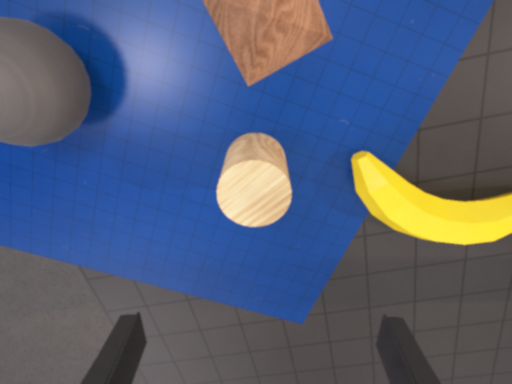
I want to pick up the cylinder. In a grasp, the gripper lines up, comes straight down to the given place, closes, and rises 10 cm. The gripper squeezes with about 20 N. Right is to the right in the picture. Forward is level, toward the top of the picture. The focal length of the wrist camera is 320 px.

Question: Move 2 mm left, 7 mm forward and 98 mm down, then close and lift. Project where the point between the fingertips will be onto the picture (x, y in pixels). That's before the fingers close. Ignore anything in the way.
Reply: (257, 177)

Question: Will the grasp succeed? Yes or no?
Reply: Yes
